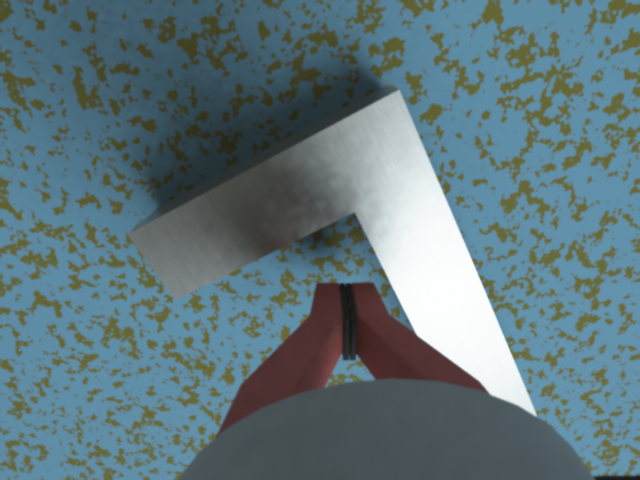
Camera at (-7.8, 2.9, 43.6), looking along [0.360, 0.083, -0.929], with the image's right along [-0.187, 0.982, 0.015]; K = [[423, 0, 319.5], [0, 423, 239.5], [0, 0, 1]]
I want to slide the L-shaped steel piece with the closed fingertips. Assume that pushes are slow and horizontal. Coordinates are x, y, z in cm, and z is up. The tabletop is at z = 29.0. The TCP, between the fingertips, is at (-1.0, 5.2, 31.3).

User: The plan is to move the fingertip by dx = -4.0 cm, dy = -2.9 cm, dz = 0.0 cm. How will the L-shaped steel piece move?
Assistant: It slides, and turns clockwise by about 15° (seen from above).

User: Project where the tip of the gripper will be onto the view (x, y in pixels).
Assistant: (276, 167)

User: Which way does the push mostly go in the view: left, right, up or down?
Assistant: up

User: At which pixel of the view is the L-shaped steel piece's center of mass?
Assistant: (373, 256)
